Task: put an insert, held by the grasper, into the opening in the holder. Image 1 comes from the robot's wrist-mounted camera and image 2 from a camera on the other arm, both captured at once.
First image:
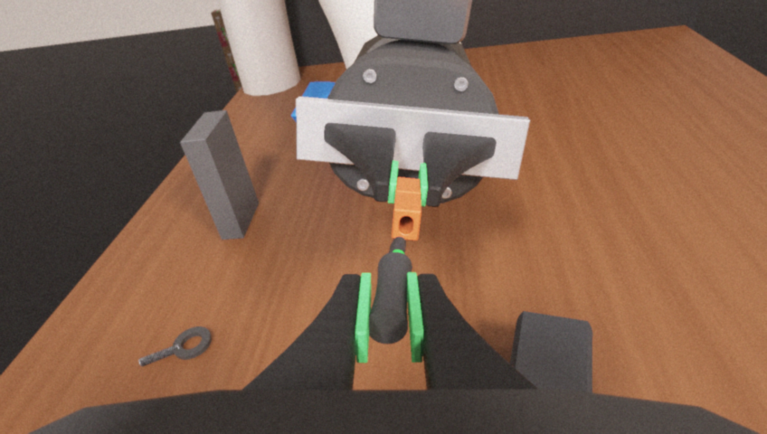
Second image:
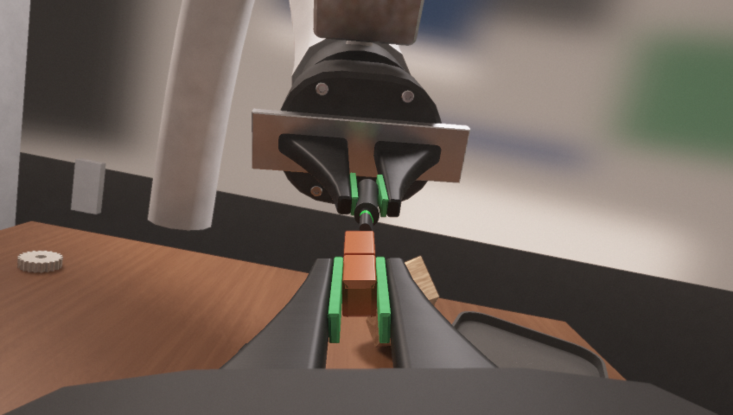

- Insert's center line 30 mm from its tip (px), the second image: [367, 191]
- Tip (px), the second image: [365, 231]
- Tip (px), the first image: [398, 244]
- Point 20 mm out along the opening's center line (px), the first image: [404, 267]
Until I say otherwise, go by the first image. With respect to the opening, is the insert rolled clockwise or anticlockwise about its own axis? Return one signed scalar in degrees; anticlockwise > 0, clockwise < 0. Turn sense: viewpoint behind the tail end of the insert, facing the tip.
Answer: -22
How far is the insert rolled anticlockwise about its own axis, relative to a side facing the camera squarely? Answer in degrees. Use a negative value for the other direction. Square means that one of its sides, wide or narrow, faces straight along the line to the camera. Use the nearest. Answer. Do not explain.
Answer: -20
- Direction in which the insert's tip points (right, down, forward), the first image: [0.09, -0.41, 0.91]
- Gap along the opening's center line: 10 mm
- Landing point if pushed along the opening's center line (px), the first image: [399, 226]
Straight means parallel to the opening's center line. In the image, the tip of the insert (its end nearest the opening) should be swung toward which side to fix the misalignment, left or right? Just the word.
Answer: left
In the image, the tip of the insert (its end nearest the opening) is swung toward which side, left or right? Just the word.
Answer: right
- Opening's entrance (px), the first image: [406, 225]
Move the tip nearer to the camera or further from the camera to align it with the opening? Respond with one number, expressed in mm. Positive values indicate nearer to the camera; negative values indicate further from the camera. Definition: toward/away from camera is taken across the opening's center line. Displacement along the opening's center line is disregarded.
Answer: 0
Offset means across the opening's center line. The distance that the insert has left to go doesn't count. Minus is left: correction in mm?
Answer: 2 mm
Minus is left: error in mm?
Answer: -2 mm
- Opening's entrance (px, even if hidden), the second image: [359, 246]
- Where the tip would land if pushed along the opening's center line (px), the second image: [366, 247]
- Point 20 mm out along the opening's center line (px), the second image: [359, 214]
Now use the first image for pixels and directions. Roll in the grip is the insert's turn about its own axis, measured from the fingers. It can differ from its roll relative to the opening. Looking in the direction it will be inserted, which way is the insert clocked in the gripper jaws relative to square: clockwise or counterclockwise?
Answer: Clockwise
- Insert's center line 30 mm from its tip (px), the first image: [387, 323]
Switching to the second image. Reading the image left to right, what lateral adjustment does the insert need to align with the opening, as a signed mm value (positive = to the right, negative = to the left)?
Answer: -2 mm
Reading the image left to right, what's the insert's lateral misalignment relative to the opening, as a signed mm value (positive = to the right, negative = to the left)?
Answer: +2 mm
